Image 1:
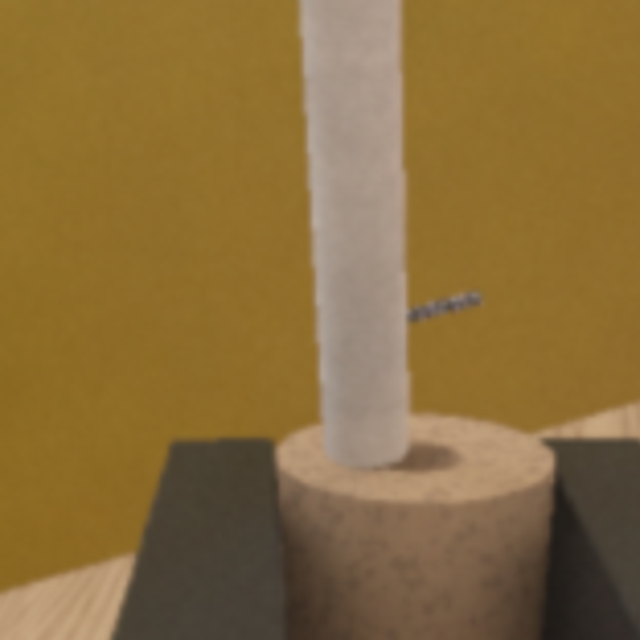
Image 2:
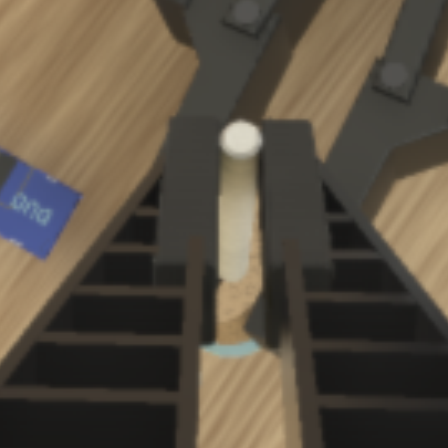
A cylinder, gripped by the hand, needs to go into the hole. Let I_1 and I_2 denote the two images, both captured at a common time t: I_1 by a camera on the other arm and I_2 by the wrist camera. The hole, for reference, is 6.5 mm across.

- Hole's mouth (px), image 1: (414, 455)
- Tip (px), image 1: (366, 454)
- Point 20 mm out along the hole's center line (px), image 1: (425, 143)
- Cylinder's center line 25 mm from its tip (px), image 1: (352, 71)
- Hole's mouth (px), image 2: (210, 267)
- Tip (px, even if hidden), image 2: (231, 267)
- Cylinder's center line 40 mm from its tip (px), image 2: (239, 165)
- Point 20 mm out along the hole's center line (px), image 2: (191, 241)
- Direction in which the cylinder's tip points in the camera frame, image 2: [-0.02, 0.53, 0.85]
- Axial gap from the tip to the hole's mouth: 0.6 mm
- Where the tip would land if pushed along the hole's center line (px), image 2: (231, 267)
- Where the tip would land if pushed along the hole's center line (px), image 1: (366, 462)

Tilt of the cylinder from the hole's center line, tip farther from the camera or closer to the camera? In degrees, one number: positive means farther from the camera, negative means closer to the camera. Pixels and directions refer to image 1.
12

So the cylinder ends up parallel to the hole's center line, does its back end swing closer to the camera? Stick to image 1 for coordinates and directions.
No

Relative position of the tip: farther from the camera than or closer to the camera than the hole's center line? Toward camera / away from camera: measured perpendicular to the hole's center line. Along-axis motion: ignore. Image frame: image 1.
Closer

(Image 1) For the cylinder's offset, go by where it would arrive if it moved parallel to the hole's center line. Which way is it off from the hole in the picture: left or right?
Left

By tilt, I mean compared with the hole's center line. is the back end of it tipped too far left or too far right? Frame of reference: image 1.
left

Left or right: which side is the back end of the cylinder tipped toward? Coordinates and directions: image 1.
Left

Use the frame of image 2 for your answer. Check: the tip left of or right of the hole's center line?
Right

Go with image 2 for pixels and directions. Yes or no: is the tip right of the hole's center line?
Yes

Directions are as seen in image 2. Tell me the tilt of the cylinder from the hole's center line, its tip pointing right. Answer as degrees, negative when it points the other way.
-9
